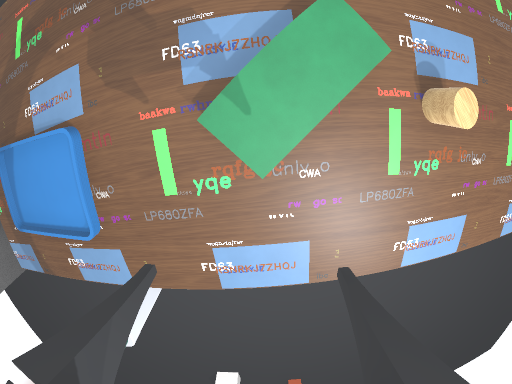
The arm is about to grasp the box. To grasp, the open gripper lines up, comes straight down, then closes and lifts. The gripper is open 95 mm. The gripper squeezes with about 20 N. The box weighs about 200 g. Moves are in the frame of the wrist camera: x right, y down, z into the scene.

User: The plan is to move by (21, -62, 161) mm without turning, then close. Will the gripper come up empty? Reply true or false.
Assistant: true

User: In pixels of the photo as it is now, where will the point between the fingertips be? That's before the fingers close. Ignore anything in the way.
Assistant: (268, 173)

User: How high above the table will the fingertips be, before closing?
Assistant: 14 mm

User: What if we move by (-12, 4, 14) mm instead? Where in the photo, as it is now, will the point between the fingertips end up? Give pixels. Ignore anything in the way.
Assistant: (224, 271)
